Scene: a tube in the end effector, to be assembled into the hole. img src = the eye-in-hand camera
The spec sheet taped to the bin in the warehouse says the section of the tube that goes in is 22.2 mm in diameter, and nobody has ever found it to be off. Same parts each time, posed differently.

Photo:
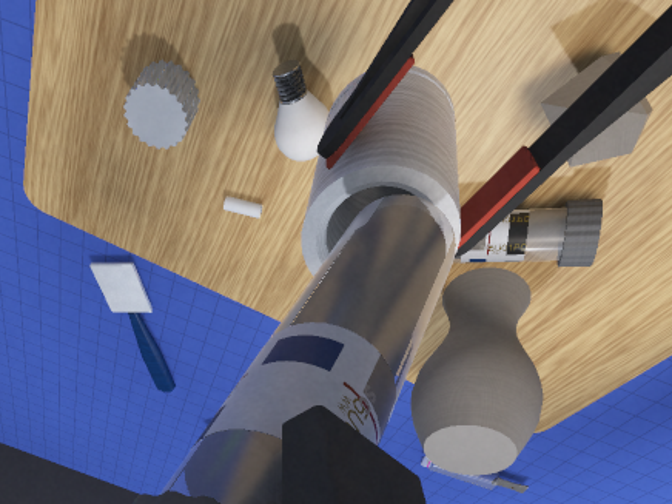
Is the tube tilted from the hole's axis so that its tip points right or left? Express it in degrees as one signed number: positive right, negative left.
12
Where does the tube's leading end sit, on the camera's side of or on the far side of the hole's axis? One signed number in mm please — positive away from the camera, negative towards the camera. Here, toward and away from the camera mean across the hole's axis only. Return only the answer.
-3.4
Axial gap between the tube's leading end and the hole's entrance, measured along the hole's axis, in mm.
8.0 mm

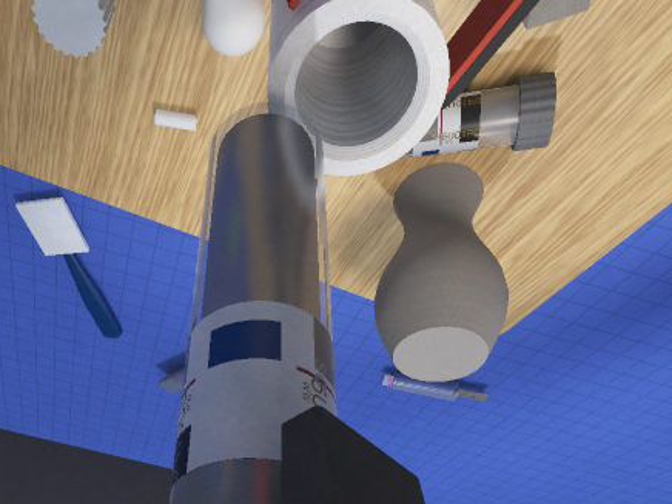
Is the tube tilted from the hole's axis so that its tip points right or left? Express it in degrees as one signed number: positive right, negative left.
0
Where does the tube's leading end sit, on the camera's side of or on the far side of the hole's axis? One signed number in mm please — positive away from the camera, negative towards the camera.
5.5
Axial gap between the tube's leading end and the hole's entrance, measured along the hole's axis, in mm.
8.4 mm

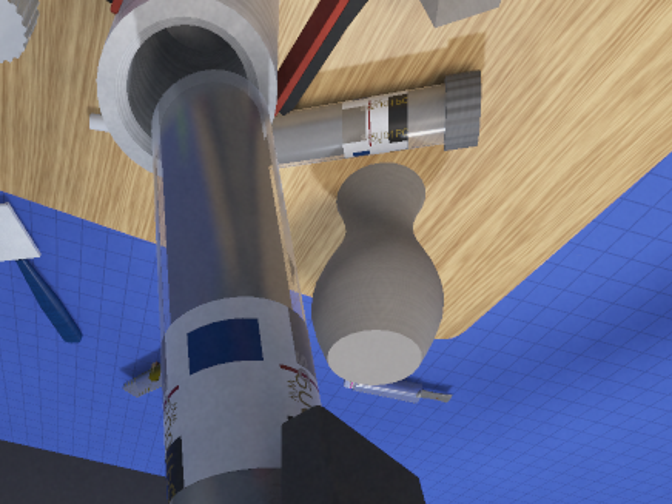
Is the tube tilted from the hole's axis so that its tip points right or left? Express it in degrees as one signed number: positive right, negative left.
-9
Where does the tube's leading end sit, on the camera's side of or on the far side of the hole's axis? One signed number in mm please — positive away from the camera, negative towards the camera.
2.4
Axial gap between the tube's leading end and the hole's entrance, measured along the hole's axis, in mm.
3.2 mm

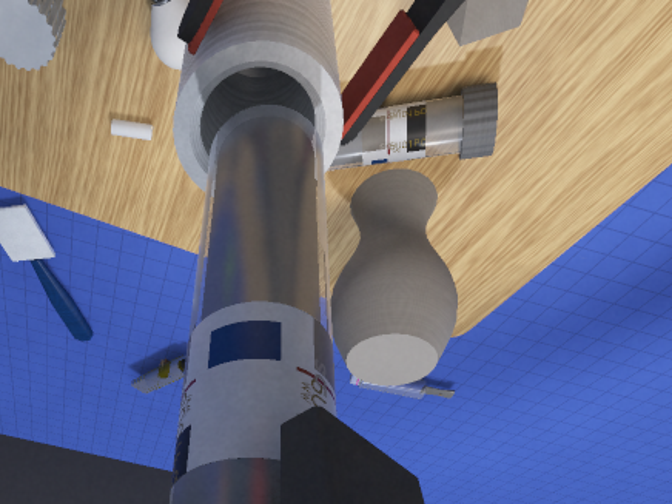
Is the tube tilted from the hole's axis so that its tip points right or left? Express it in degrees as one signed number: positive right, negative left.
1
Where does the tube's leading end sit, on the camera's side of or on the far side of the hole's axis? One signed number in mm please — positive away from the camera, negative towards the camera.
1.8
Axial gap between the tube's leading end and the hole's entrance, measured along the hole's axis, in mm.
5.9 mm

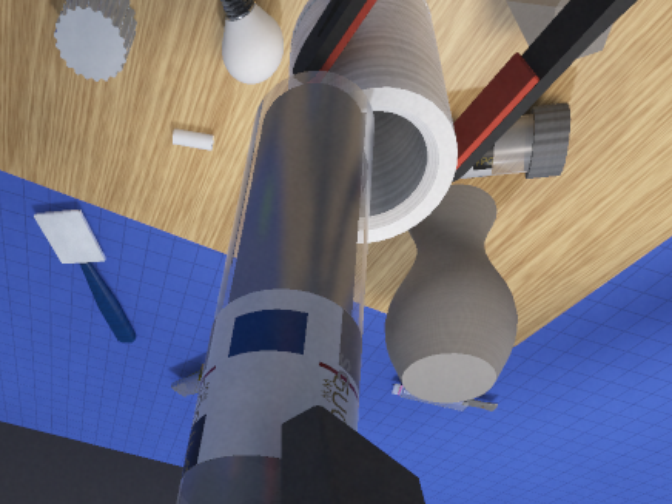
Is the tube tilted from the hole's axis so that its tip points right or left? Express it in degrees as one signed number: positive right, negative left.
4
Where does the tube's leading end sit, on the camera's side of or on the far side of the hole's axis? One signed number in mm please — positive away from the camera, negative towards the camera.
-12.7
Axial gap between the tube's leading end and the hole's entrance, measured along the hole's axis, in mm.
2.8 mm

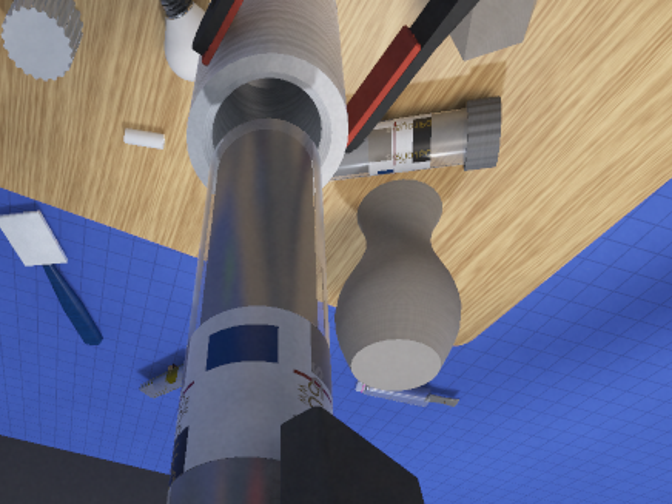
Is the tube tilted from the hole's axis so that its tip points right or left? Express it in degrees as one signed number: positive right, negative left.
0
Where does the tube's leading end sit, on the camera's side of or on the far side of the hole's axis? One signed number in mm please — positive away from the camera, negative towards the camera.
0.0
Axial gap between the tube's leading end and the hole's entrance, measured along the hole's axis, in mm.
11.5 mm
